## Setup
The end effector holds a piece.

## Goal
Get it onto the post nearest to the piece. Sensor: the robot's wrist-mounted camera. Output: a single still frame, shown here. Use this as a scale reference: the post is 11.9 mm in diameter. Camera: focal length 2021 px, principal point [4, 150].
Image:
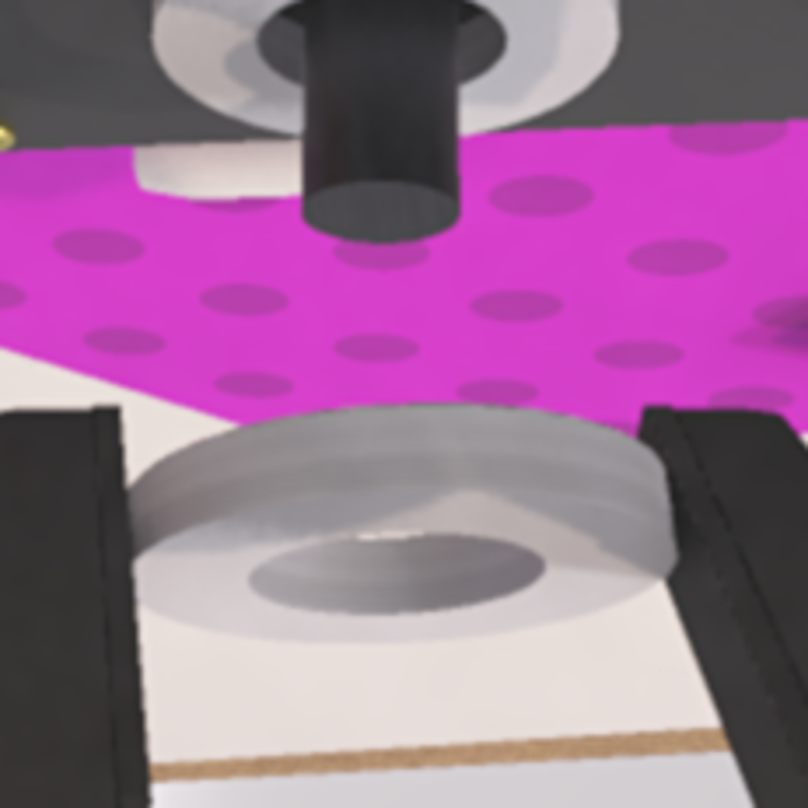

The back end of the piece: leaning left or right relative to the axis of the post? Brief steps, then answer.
Leading end at [388, 495]
10 mm back along its center line: [401, 644]
If it were straight, that would be at [387, 646]
The difference has a component of 13.9 px right
At about 15.8 px/mm, that's 13.9 / 15.8 = 0.9 mm
Its back end leans asin(0.9 / 10) = 5° that way, so its leading end points left
So: right
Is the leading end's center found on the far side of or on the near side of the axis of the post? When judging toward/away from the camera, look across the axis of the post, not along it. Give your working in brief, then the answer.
Leading end at [388, 495], post at [380, 214]
Gap along the axis ≈ 23.4 mm
Pushed straight on, it lands at [388, 175]
Its miss has a component of 38.7 px to the near side
Scale that way ≈ 5.54 px/mm
Offset = 38.7 / 5.54 = 7.0 mm
So: near side
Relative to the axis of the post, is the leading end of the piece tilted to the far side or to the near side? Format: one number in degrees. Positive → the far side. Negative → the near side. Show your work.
If it were straight, the piece would be seen about 74° from end-on
It's seen about 72° from end-on
Its back end leans 74 - 72 = 2° to the near side, so its leading end points to the far side
So: 2
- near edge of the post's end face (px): [380, 181]
